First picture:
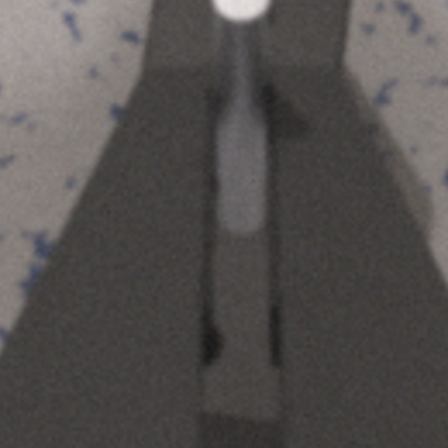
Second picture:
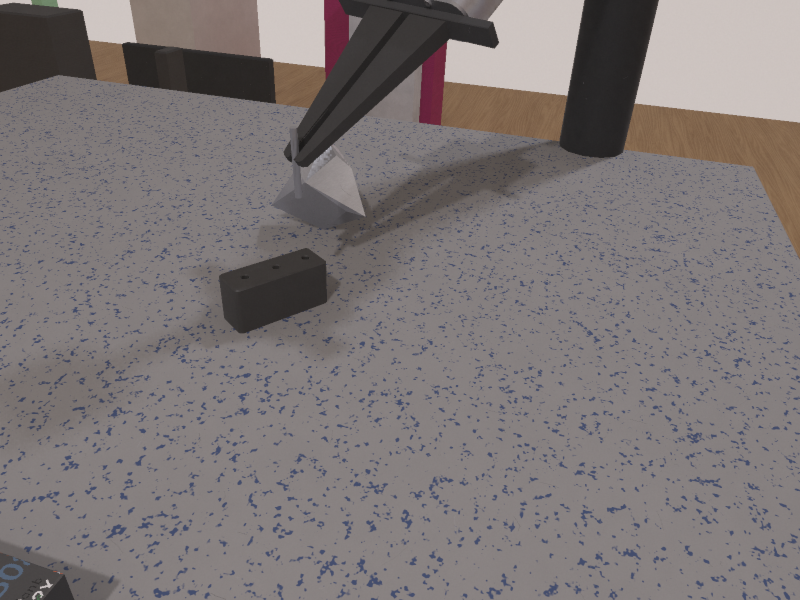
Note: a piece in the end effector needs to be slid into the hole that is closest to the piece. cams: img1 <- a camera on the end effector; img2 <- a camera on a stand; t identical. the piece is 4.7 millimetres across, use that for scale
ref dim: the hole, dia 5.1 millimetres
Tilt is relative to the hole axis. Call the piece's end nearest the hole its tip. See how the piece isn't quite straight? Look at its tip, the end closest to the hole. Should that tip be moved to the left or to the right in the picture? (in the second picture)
Left
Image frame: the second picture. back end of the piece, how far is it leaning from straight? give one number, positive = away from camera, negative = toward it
-2°
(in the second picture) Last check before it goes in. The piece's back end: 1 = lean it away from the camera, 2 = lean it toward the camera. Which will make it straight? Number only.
1
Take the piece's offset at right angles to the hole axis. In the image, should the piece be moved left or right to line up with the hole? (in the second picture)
Right
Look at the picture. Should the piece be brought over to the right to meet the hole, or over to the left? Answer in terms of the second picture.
right
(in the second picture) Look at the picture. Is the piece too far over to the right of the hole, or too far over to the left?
left
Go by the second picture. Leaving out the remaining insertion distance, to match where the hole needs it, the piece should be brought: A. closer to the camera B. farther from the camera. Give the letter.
A
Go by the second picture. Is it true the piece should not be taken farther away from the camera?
Yes
